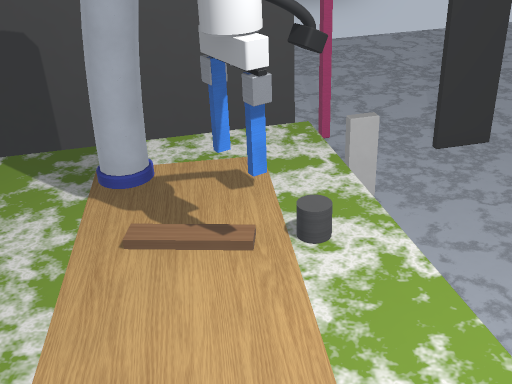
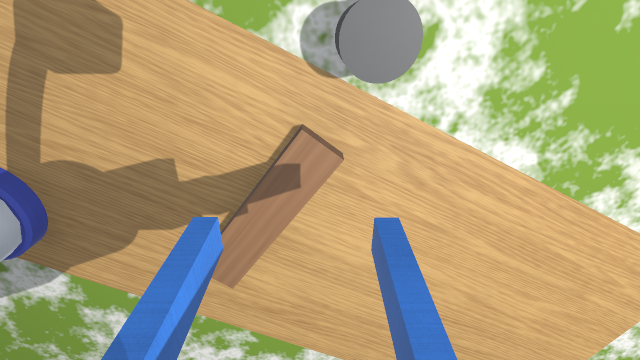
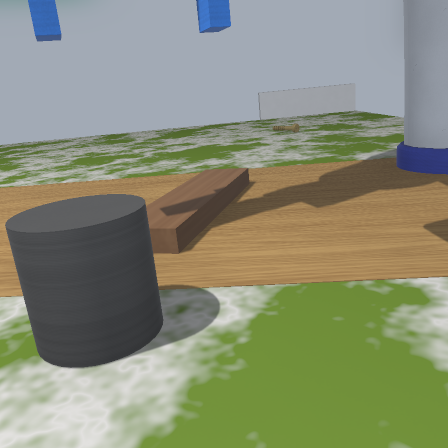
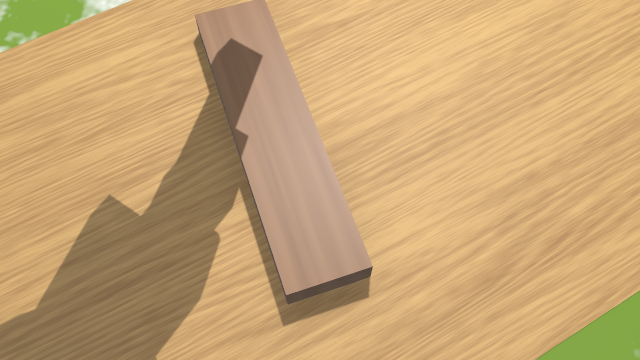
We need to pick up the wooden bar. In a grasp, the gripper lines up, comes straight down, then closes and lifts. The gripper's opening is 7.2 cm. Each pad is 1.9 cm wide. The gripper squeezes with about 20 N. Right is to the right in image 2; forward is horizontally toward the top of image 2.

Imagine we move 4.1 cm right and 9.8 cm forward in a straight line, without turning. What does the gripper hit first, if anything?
Nothing
